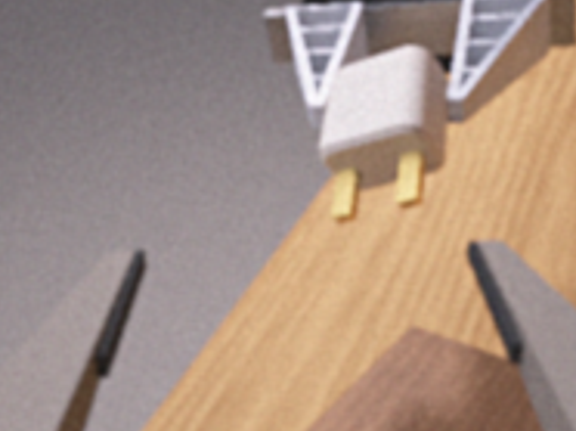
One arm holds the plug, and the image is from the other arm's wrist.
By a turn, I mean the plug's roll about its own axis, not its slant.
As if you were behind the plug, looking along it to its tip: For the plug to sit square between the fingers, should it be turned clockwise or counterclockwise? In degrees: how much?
Counterclockwise, 19°
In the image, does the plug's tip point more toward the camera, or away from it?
Toward
